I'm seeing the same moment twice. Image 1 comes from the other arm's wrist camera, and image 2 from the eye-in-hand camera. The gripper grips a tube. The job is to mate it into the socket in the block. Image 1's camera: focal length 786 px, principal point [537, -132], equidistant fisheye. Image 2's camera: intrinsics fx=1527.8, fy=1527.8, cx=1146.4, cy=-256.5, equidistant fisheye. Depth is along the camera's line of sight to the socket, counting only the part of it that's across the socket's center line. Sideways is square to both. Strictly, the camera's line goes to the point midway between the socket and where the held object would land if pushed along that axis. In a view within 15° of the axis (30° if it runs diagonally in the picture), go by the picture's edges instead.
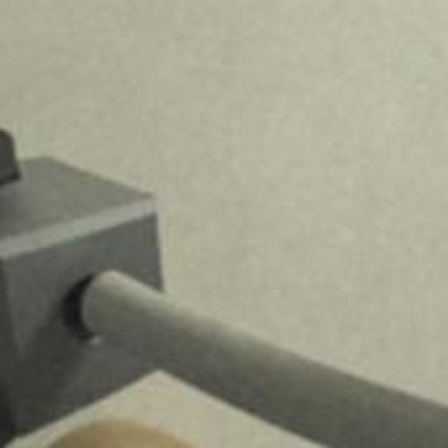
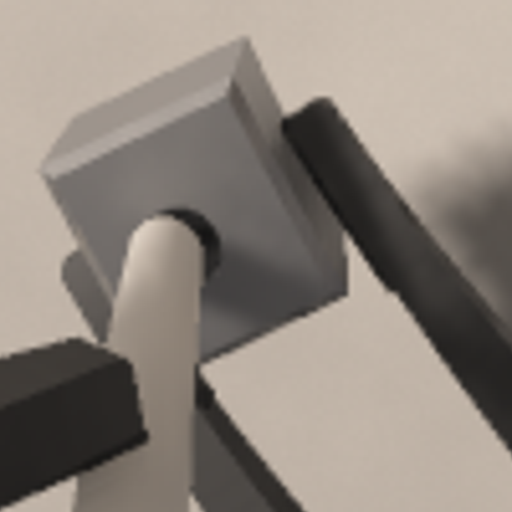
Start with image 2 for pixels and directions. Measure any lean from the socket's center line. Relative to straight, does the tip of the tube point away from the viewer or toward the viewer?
away
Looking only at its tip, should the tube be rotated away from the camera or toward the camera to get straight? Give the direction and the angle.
Toward the camera, 3°
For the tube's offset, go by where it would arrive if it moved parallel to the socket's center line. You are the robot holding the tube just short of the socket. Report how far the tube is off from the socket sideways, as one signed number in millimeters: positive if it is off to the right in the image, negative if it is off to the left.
-1 mm
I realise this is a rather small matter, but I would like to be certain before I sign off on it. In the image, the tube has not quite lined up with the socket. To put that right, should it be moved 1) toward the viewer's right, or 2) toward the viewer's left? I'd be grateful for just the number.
1
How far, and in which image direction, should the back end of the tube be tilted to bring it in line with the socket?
2° to the left
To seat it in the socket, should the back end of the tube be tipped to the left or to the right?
left
